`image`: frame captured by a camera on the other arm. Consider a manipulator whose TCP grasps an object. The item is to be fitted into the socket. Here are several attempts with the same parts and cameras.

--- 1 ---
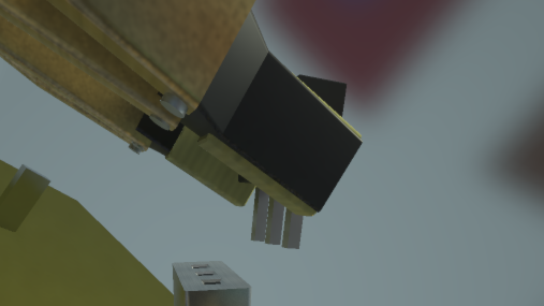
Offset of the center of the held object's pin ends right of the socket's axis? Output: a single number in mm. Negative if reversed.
+20.6
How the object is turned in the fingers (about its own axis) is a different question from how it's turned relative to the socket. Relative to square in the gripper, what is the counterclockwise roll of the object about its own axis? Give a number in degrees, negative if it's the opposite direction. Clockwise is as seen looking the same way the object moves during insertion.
0
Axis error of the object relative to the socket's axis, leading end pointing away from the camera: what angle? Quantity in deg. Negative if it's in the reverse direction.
-4
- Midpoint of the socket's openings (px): (206, 273)

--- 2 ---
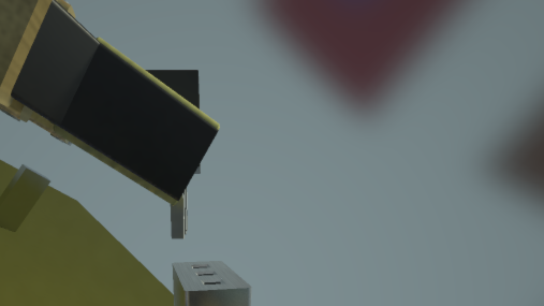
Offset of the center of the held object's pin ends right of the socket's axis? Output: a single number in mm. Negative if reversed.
-7.8
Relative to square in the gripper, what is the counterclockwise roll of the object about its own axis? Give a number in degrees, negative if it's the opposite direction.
-9
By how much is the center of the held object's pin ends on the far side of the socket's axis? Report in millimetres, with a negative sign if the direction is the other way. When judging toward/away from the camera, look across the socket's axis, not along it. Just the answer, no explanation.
+4.1
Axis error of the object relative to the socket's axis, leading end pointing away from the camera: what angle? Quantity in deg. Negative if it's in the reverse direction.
0
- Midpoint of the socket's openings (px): (206, 273)

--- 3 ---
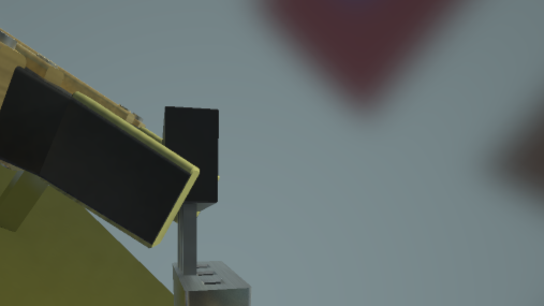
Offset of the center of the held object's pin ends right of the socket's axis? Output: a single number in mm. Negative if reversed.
-6.2
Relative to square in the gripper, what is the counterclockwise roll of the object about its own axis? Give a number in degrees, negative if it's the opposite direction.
+15
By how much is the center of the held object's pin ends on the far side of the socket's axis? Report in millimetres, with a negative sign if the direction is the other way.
-3.3
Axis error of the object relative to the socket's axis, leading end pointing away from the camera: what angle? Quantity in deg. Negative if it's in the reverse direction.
-6
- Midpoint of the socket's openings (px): (206, 273)

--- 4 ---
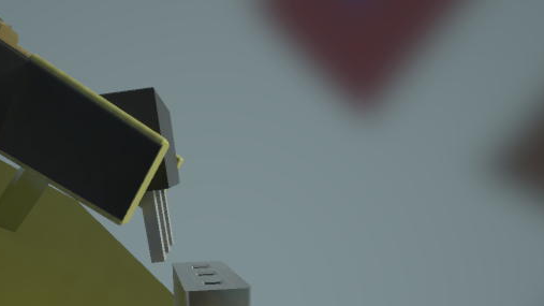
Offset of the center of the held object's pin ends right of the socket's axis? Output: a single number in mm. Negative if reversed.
-13.0
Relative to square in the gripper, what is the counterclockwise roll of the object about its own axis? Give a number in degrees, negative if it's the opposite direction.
0
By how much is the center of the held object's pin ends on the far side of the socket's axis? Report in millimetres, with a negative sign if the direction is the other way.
-0.9
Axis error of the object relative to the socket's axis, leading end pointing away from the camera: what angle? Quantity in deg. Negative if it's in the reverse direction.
+2
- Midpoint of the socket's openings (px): (206, 273)

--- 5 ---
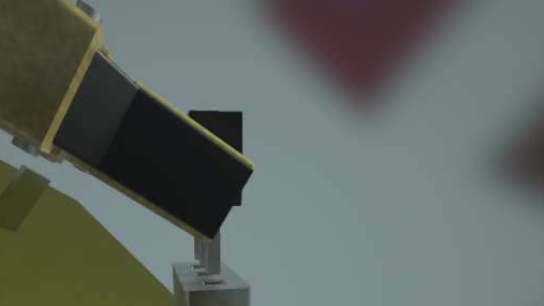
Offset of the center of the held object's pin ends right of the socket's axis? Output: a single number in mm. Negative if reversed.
0.0
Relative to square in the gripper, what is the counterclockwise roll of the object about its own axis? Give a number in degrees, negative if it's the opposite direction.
0
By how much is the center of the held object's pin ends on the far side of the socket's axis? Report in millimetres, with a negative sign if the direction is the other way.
0.0
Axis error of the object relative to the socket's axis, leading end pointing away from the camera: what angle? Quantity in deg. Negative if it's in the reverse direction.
0
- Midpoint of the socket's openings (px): (206, 273)

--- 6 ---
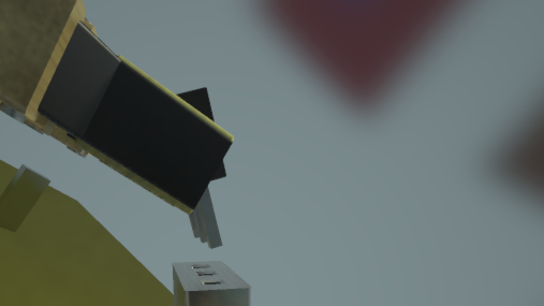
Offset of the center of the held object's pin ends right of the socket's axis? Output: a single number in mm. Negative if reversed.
+0.4
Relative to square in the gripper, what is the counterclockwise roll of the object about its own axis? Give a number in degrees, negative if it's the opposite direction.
+3
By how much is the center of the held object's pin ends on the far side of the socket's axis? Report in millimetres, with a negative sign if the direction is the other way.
+8.4
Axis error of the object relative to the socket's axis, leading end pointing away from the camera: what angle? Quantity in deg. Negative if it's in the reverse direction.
+4
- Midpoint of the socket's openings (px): (206, 273)
